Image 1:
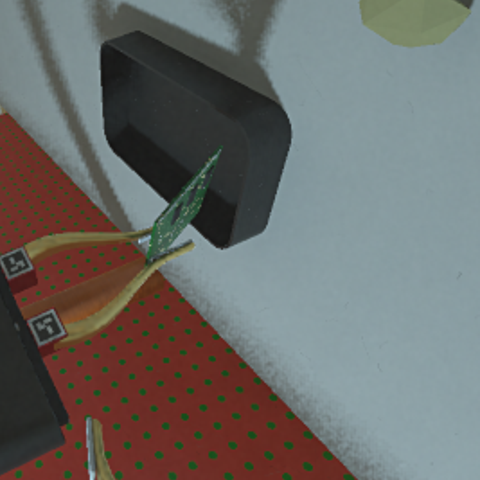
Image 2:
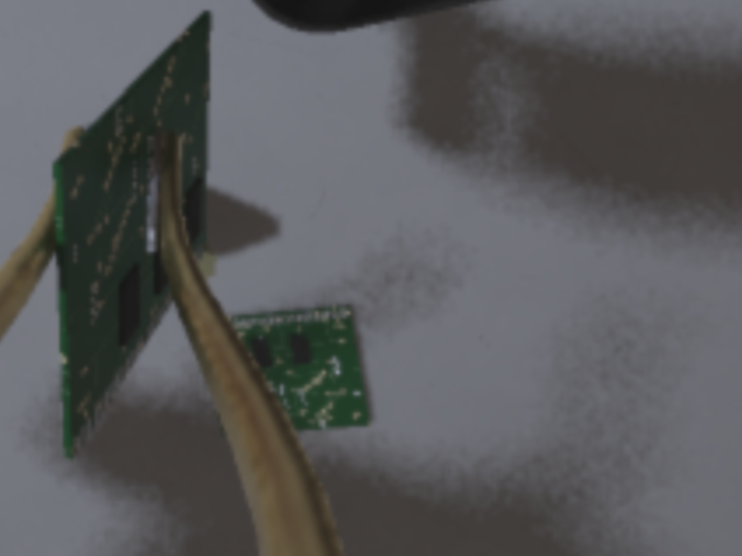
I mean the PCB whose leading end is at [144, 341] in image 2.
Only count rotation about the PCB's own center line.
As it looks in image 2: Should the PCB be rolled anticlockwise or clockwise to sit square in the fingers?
Anticlockwise
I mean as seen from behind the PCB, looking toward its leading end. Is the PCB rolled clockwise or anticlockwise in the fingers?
Clockwise
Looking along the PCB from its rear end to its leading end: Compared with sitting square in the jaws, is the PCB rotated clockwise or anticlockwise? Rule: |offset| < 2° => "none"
Clockwise
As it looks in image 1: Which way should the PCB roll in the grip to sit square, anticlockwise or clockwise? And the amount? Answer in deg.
Clockwise, 25°
